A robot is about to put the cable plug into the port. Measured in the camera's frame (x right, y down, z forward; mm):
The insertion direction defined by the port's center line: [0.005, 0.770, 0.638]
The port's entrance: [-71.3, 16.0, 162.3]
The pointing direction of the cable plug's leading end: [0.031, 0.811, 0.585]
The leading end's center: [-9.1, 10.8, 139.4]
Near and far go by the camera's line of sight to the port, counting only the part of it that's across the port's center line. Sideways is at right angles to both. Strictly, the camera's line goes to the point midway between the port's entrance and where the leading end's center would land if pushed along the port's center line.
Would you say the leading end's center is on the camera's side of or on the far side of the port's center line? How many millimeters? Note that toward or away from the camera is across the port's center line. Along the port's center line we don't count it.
camera's side, 35 mm

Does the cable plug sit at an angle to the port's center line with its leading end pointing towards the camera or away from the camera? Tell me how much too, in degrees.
towards, 4.1 degrees

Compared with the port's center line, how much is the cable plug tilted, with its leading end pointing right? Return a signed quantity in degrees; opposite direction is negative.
0.1

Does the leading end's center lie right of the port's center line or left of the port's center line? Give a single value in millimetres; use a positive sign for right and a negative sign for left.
53
